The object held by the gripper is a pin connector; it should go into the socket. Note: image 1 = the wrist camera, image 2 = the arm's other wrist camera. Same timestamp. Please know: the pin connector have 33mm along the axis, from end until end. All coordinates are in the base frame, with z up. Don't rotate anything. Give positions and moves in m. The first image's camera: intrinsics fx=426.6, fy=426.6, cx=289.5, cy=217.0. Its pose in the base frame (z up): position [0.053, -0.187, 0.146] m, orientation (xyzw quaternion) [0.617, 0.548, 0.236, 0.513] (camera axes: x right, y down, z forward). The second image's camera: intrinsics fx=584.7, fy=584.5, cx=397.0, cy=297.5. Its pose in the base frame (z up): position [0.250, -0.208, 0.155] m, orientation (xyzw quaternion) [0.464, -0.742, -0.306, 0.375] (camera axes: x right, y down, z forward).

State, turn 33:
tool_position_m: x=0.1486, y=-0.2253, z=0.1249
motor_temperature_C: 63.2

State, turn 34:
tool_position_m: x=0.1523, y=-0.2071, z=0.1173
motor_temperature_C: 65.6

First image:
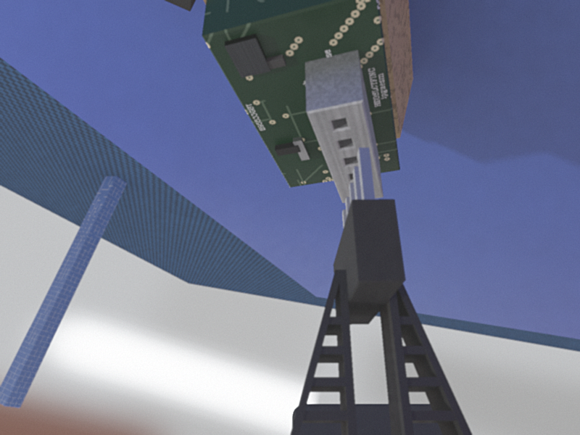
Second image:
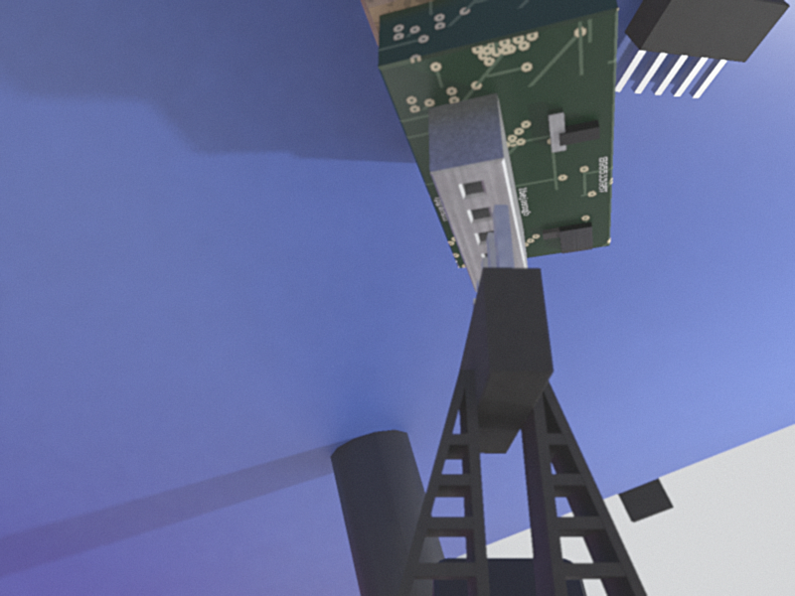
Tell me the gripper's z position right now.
0.1173

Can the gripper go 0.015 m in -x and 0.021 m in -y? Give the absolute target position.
x=0.1373, y=-0.2281, z=0.1173

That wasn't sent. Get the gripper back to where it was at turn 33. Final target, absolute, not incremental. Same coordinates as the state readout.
x=0.1486, y=-0.2253, z=0.1249
